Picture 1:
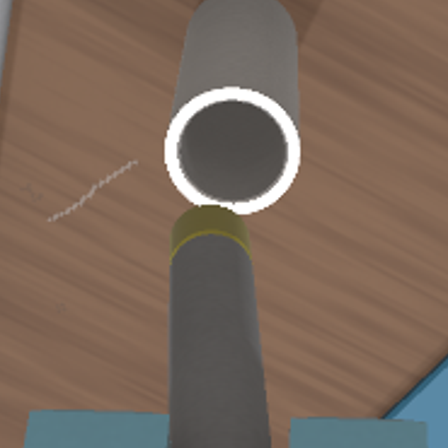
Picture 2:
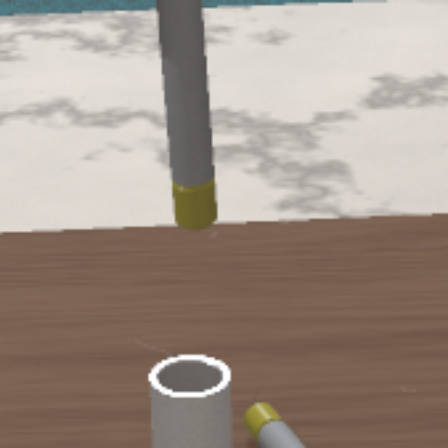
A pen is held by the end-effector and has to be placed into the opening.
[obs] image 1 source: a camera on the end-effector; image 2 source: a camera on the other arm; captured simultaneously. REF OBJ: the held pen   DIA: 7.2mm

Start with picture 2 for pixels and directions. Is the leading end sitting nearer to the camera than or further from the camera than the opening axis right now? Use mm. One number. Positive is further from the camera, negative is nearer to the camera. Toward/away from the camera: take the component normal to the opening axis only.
-0.5
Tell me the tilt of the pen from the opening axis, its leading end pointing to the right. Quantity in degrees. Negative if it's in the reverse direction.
3
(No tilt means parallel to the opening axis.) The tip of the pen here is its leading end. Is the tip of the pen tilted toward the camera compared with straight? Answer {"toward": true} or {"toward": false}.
{"toward": false}
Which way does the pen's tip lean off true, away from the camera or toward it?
Away
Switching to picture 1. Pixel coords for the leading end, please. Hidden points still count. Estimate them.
(209, 237)
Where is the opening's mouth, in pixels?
(232, 152)
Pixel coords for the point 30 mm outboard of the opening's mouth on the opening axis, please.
(224, 253)
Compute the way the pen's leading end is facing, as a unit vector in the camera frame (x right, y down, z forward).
[-0.13, -0.33, 0.93]
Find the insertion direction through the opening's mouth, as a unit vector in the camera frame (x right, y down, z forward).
[-0.08, -0.33, 0.94]
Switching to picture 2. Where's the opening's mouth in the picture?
(190, 375)
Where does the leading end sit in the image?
(196, 223)
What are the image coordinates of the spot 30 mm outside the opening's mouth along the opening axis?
(185, 219)
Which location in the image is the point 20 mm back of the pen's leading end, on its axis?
(188, 113)
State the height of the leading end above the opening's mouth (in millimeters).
29.4
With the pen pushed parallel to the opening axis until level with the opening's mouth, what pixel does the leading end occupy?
(200, 377)
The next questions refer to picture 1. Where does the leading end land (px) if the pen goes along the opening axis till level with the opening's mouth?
(219, 139)
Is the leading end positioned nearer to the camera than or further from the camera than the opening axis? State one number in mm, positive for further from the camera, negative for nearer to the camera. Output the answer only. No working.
-1.3
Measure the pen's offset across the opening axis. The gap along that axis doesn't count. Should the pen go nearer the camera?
No
